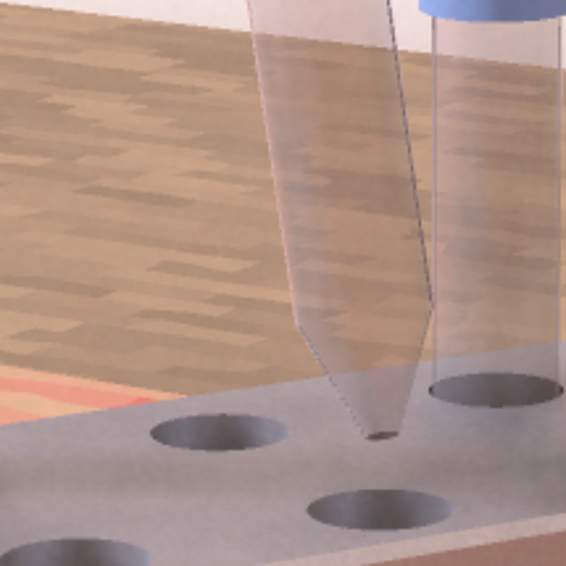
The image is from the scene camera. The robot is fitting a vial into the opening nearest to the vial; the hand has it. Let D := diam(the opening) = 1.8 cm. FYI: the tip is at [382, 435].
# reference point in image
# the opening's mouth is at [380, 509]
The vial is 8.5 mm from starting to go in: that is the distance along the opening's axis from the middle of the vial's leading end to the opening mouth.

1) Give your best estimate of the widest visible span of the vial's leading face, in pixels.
34 px
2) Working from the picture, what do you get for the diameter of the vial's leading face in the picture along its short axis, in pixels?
8 px
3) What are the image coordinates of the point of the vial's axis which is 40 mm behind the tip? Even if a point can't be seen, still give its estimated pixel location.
[334, 111]
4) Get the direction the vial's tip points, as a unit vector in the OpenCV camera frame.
[0.13, 0.94, 0.32]
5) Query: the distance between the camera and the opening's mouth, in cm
59.8 cm
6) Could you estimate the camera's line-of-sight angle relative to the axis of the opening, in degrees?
74 degrees
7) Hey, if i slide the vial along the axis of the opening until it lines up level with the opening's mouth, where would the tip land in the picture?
[383, 503]
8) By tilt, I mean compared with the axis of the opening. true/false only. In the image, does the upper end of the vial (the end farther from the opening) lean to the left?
true
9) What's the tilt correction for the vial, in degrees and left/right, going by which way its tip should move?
8° left
